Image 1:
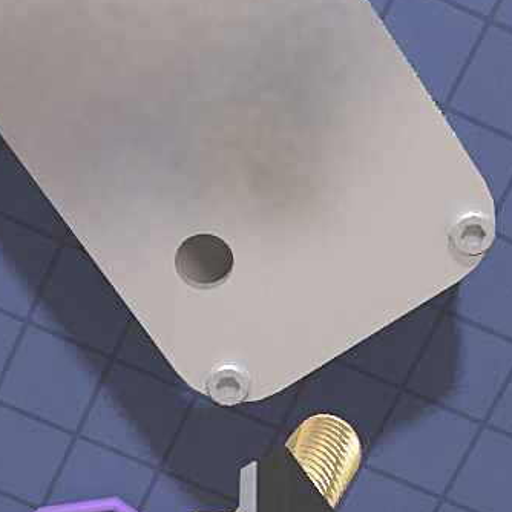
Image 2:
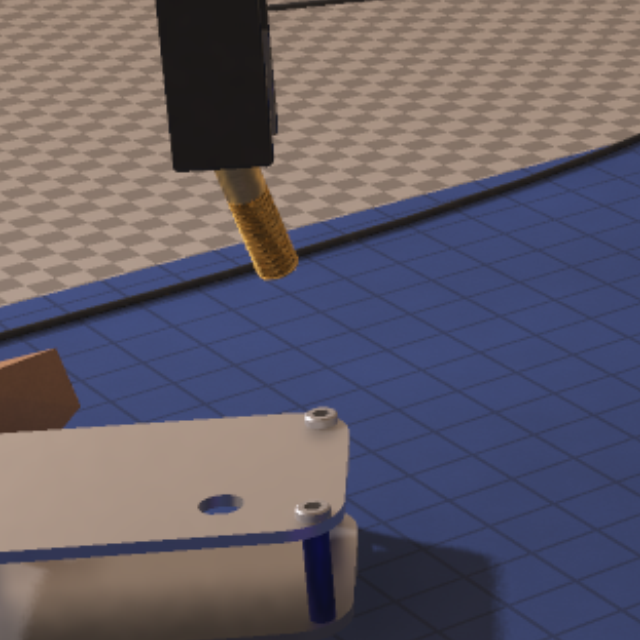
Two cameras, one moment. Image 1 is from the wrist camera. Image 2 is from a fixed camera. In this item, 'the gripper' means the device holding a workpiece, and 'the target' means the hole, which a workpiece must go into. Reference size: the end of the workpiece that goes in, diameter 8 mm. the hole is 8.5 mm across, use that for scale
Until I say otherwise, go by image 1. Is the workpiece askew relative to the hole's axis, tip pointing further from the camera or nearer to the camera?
further
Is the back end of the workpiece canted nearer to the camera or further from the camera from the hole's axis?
nearer
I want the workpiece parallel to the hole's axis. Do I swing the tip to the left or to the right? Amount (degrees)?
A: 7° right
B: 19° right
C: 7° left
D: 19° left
D
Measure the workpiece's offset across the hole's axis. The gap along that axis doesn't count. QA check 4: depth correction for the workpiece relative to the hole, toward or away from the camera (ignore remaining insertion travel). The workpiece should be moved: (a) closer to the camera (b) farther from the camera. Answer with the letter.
a
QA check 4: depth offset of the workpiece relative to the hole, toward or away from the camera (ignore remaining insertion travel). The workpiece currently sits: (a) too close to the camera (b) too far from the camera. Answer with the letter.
b
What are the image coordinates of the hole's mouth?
(204, 261)
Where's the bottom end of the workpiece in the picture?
(328, 446)
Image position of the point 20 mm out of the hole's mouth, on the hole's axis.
(197, 316)
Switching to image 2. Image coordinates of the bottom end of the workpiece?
(278, 268)
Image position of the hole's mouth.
(221, 504)
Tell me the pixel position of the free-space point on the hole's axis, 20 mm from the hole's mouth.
(210, 406)
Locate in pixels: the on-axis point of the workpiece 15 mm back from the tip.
(251, 203)
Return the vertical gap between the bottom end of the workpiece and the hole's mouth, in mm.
42.4
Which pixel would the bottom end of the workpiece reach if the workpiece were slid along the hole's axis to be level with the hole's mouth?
(298, 477)
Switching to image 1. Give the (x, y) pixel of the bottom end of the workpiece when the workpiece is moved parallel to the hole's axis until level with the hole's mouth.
(312, 301)
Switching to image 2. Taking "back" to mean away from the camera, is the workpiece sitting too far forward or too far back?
too far back
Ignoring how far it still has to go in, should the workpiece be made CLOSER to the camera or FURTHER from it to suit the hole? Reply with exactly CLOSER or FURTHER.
CLOSER
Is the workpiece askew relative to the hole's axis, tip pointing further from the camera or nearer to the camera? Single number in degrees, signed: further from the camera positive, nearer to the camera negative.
12
